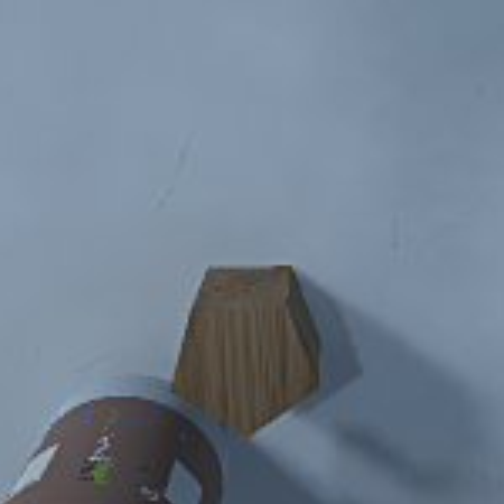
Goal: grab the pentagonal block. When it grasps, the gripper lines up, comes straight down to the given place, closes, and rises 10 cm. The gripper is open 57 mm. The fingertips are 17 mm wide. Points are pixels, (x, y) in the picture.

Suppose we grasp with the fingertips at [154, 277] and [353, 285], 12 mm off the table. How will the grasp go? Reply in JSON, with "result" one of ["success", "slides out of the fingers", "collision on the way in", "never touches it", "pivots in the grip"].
{"result": "success"}
